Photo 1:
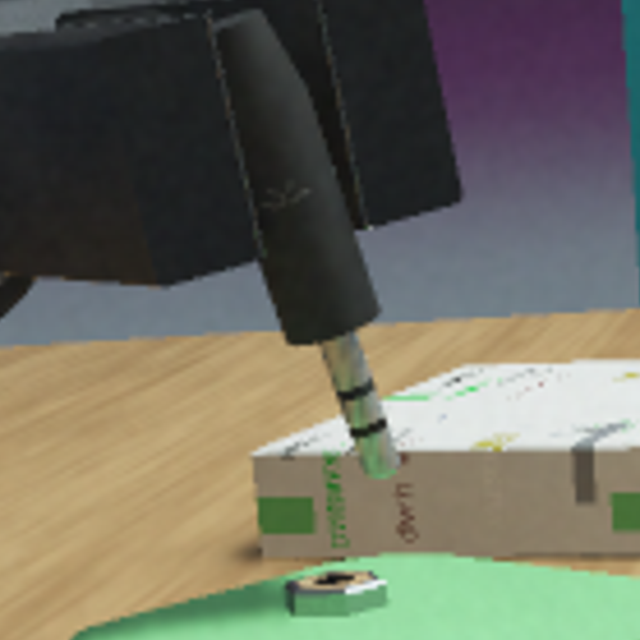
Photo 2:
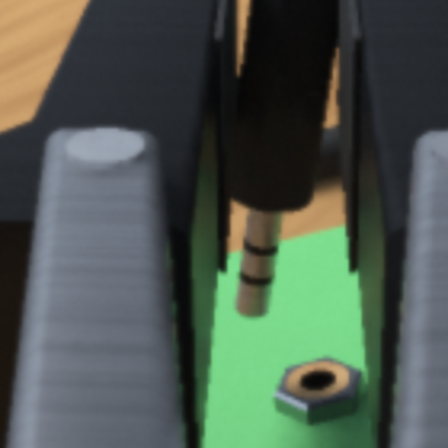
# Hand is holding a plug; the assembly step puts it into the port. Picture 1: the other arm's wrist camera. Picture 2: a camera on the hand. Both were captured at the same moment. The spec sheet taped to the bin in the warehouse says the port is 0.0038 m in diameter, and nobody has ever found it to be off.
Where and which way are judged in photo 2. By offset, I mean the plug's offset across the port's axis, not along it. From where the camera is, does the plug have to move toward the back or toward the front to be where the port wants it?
front
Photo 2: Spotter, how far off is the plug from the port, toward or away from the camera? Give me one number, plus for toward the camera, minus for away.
-1.3 mm
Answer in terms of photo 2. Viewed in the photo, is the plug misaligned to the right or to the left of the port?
Left
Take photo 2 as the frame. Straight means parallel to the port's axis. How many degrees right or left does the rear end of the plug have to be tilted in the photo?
15° left.
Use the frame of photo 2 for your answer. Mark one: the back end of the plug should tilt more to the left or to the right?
left
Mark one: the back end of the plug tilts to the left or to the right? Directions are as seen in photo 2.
right
